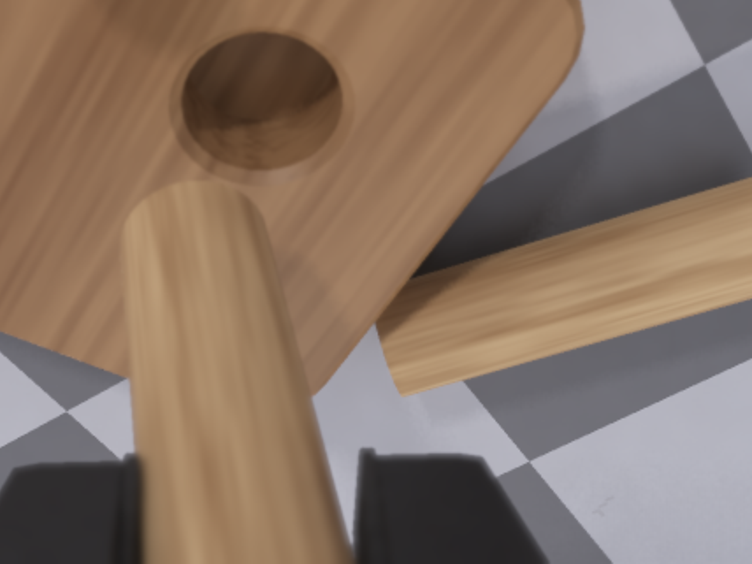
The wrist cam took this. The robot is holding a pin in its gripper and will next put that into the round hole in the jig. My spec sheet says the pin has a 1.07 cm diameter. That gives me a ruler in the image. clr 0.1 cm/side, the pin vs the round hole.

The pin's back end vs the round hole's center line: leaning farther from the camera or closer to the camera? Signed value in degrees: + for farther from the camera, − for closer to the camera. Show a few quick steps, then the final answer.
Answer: If it were straight, the pin would be seen about 38° from end-on
It's seen about 35° from end-on
Its back end leans 38 - 35 = 3° closer to the camera, so its tip points farther from the camera
=> -3
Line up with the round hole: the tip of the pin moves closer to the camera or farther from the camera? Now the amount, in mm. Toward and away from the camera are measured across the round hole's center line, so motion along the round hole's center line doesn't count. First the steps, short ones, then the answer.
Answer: Tip at (194, 243), round hole at (262, 109)
Gap along the axis ≈ 9.9 mm
Pushed straight in, it lands at (197, 167)
Its miss has a component of 57.9 px farther from the camera
Scale that way ≈ 10.66 px/mm
Offset = 57.9 / 10.66 = 5.4 mm
=> 5.4 mm closer
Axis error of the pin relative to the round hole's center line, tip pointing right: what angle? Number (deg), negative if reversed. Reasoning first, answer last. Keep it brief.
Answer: Tip at (194, 243)
20 mm back along its center line: (227, 439)
If it were straight, that would be at (183, 453)
The difference has a component of 43.4 px right
At about 17.19 px/mm, that's 43.4 / 17.19 = 2.5 mm
Its back end leans asin(2.5 / 20) = 7° that way, so its tip points left
=> -7
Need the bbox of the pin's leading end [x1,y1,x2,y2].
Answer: [120, 180, 266, 301]
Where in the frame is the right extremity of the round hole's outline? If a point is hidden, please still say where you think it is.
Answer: (343, 110)
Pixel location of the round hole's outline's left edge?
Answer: (180, 109)
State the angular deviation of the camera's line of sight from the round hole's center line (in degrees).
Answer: 31
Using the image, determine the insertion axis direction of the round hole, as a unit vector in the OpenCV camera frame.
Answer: [-0.04, -0.54, 0.84]
